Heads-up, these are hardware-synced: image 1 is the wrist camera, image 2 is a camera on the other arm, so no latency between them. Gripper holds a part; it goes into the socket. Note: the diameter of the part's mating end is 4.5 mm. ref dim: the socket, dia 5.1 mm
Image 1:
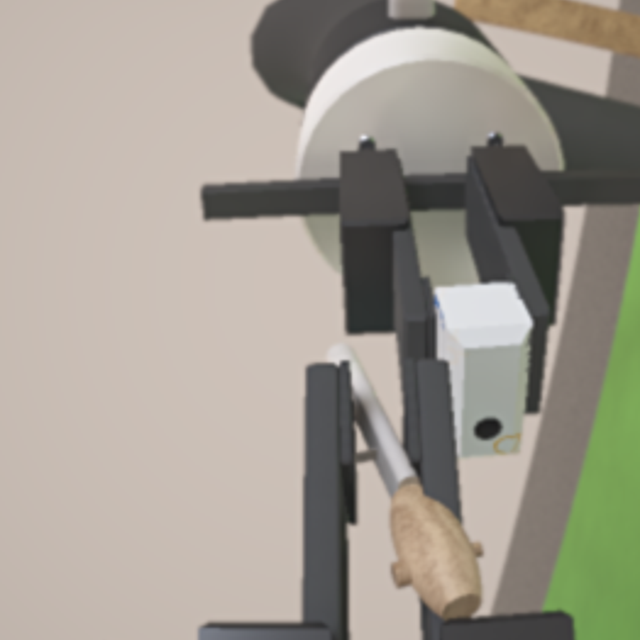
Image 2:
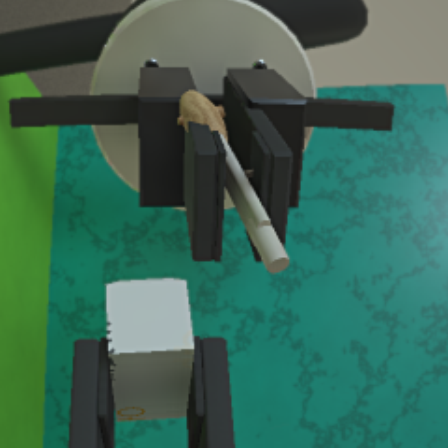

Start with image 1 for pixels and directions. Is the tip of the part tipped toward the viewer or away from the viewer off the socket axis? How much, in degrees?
3° toward

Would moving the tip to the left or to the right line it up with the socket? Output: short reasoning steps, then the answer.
Tip at [340, 354], socket at [488, 428]
Gap along the axis ≈ 0.8 mm
Pushed straight in, it lands at [339, 352]
Its miss has a component of 128.5 px to the left
Scale that way ≈ 6.16 px/mm
Offset = 128.5 / 6.16 = 20.9 mm
So: right

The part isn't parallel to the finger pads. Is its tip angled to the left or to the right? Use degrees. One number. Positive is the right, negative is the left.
-16

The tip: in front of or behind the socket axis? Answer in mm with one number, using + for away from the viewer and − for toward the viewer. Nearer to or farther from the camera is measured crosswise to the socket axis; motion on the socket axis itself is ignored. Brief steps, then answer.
Image 1: tip at [340, 354], socket at [488, 428]
Image 2: tip at [278, 265], socket at [145, 329]
Let g be the gap along the axis, d the offset away from image 1's camera, and s the offset to the right in image 1
s ≈ -20.9 mm
In image 1 it looks -17.7 mm out along the axis: 0.65 g + 0.75 d + 0.09 s = -17.7
In image 2 it looks 9.6 mm out along the axis: 0.85 g - 0.51 d + 0.11 s = 9.6
Solving: g = 0.9 mm, d = -21.9 mm
So: -21.9

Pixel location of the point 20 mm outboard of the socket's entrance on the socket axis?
[513, 510]

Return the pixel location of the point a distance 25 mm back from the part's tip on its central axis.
[388, 456]

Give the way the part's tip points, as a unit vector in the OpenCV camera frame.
[-0.26, -0.47, 0.85]

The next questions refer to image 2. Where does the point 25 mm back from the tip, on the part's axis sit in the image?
[230, 173]

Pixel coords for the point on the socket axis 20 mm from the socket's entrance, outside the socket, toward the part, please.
[139, 251]

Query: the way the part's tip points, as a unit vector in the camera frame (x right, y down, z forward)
[0.26, 0.78, -0.57]

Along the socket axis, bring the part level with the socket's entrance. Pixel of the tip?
[279, 268]
